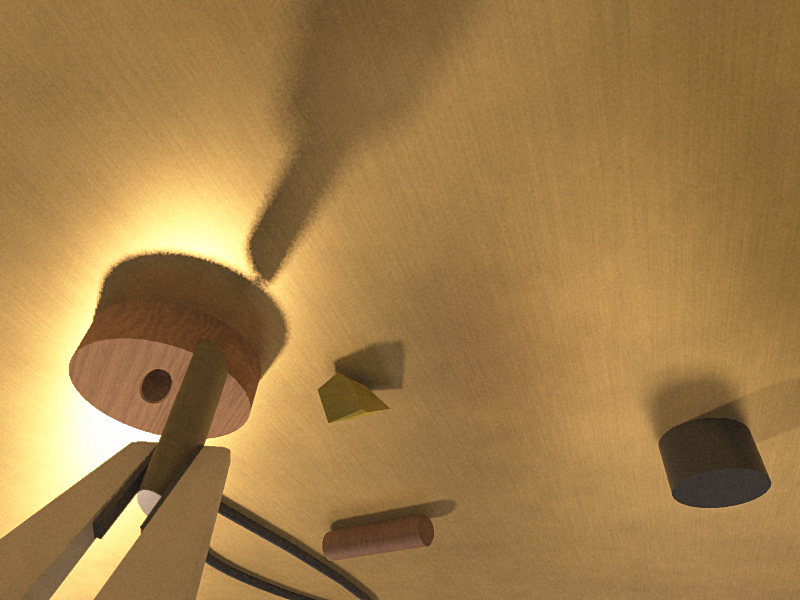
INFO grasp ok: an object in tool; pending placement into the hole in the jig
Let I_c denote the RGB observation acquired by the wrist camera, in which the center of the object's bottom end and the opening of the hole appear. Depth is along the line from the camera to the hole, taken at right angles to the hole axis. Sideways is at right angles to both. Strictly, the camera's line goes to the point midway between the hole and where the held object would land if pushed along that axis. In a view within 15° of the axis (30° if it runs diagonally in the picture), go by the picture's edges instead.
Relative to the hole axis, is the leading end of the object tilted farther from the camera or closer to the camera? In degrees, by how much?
2° farther
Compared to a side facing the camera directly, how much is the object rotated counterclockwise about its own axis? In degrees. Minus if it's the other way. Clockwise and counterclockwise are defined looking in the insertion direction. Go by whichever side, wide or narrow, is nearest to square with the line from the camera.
23
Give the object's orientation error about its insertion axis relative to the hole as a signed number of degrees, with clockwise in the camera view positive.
-27°
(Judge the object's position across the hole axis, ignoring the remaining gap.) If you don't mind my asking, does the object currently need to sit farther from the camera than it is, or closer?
farther
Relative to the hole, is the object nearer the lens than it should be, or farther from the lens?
Nearer
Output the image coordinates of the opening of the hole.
(155, 387)
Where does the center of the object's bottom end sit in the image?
(212, 361)
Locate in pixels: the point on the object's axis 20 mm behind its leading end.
(192, 417)
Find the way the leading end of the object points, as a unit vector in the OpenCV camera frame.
[0.05, -0.71, 0.70]
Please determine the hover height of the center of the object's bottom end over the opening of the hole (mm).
3
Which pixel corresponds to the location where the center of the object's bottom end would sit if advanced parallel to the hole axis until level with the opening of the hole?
(214, 354)
